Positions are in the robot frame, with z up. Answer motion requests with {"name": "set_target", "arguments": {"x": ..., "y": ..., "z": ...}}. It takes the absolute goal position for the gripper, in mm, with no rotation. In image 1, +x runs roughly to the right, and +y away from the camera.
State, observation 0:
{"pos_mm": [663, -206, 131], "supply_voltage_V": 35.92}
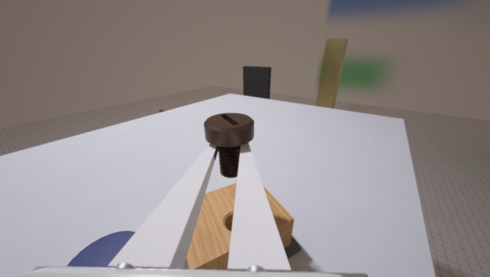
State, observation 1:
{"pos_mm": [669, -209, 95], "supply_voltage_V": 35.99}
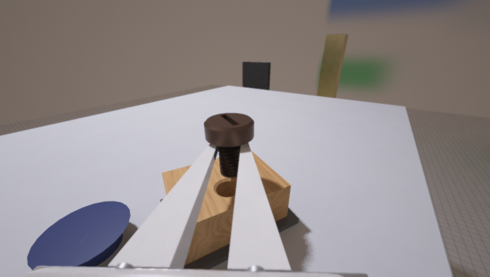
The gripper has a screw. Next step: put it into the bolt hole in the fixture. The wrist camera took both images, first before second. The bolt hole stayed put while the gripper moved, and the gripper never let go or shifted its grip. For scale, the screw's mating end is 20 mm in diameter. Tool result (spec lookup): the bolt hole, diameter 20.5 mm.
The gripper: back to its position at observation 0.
{"name": "set_target", "arguments": {"x": 663, "y": -206, "z": 131}}
